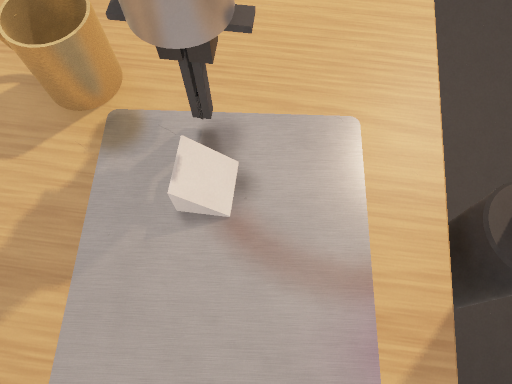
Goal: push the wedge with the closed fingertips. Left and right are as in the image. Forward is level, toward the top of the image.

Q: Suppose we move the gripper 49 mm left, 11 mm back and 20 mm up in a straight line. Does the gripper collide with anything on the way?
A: No
